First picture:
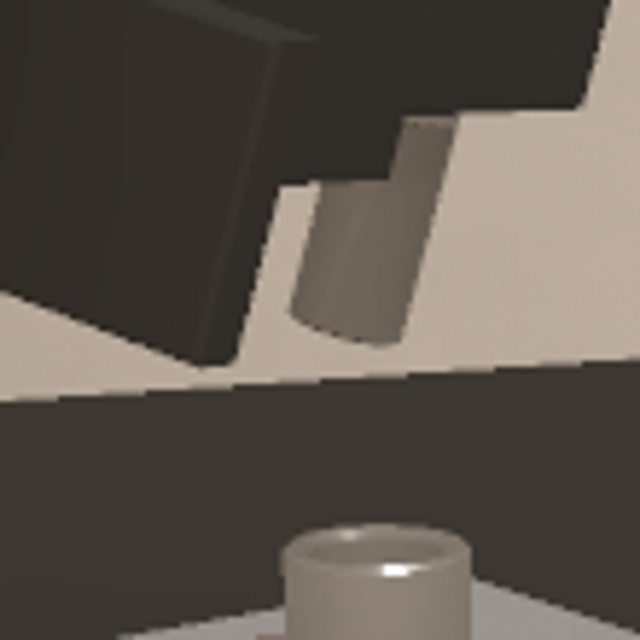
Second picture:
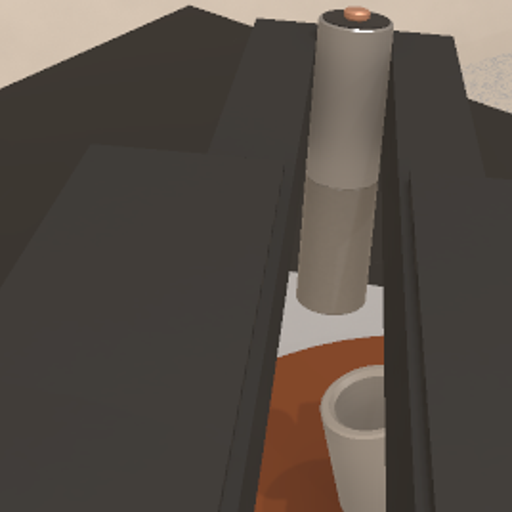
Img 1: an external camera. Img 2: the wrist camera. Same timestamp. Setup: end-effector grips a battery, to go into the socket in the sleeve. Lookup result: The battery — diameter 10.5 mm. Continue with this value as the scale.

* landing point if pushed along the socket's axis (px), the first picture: (348, 538)
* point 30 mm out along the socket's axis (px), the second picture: (343, 241)
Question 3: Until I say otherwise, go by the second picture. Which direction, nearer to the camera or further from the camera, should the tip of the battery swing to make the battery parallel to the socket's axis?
further
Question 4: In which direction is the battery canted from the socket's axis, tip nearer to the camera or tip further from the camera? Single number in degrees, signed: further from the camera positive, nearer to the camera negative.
-6
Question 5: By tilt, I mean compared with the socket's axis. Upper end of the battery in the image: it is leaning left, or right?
right
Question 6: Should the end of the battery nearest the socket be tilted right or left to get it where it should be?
right
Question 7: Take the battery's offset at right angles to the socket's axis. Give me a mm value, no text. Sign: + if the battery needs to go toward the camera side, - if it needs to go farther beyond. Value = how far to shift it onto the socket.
1.8
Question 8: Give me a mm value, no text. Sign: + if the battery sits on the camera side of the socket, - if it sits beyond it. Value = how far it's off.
-1.8
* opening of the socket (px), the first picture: (376, 546)
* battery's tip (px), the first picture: (343, 328)
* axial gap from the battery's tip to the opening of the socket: 0.0191 m
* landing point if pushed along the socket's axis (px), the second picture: (349, 395)
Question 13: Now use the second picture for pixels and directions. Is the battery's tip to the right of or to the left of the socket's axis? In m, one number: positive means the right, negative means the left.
-0.0034
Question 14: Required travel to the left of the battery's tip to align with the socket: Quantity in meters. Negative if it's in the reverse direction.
-0.0034
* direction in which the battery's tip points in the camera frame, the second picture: [-0.10, 0.94, 0.33]
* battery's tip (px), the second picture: (330, 299)
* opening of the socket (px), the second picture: (372, 398)
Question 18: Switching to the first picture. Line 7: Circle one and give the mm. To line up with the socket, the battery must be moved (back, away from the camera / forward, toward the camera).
Forward, toward the camera, 2.9 mm
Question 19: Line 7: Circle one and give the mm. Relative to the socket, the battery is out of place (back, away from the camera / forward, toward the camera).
Back, away from the camera, 2.9 mm
